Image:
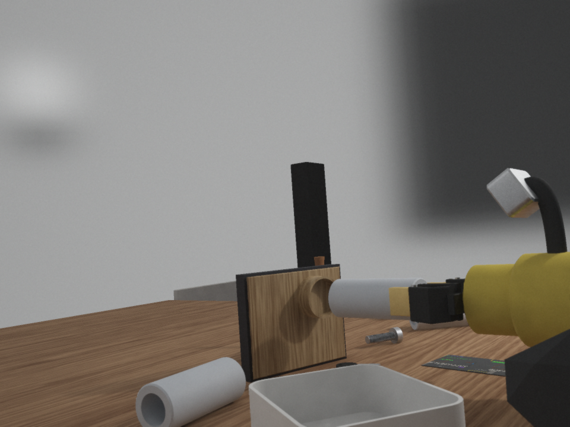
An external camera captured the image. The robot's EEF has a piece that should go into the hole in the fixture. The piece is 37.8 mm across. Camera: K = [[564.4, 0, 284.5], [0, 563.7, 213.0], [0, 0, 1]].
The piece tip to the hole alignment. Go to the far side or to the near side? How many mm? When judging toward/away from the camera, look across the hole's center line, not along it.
2 mm to the far side
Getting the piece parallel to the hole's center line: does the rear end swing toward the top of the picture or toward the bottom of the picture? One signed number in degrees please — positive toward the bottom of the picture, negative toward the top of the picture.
+2
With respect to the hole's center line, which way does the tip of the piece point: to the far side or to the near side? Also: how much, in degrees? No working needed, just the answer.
10° to the near side
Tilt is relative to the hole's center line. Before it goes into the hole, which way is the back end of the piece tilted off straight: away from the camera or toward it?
The back end is tilted 10° away from the camera.
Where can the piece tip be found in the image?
(340, 298)
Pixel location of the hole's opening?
(324, 297)
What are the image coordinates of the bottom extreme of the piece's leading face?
(339, 317)
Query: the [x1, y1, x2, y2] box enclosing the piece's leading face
[328, 279, 351, 317]
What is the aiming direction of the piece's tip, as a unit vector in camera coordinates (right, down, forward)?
[-0.74, 0.09, 0.67]
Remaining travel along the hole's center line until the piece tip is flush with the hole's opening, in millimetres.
26 mm
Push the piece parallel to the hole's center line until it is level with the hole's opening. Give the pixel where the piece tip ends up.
(323, 297)
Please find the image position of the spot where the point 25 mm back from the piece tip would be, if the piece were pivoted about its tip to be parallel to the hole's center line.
(357, 299)
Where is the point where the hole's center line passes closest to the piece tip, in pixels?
(341, 298)
